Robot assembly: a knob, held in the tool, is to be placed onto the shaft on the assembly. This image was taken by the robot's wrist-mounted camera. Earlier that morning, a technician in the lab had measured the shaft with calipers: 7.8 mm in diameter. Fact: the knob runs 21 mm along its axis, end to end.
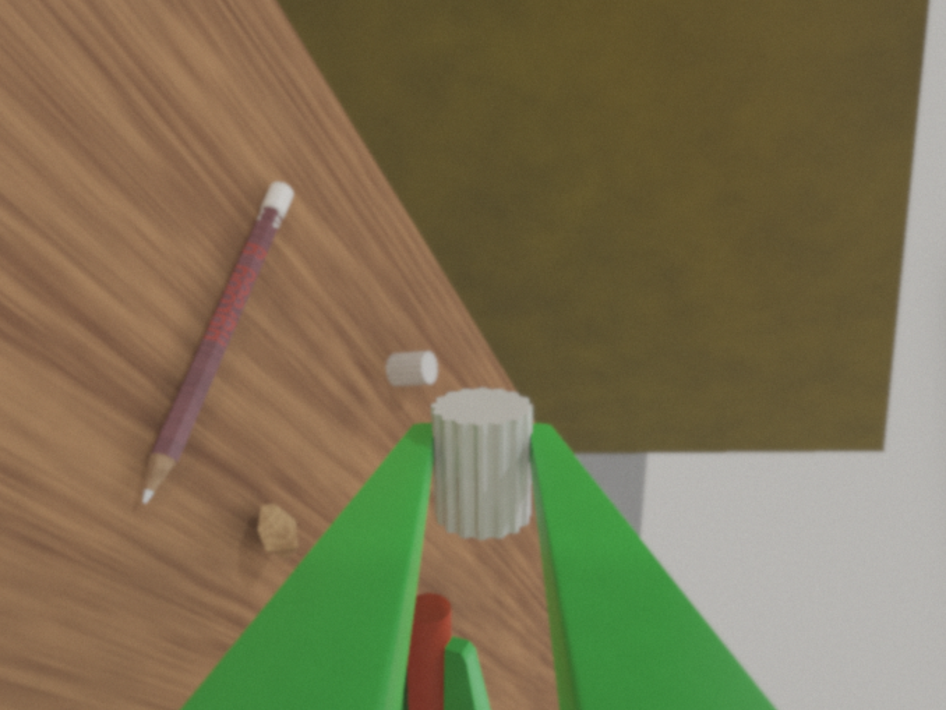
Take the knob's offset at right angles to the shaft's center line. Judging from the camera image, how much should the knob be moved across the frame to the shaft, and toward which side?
10 mm toward the left

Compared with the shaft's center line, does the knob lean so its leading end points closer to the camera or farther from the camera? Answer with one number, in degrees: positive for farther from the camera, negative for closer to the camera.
-1

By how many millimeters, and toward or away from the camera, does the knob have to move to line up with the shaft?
14 mm toward the camera.

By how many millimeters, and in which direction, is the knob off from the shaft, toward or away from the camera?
14 mm away from the camera
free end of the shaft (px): (427, 607)
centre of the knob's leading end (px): (482, 513)
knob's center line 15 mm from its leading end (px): (482, 438)
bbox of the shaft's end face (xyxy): [404, 593, 451, 623]
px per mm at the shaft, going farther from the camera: 3.9
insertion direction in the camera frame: [0.00, 0.94, 0.35]
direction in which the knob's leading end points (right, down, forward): [0.01, 0.94, 0.33]
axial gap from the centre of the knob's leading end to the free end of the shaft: 10 mm
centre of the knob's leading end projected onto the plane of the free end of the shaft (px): (482, 559)
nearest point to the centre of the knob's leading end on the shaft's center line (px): (426, 558)
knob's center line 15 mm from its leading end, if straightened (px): (483, 438)
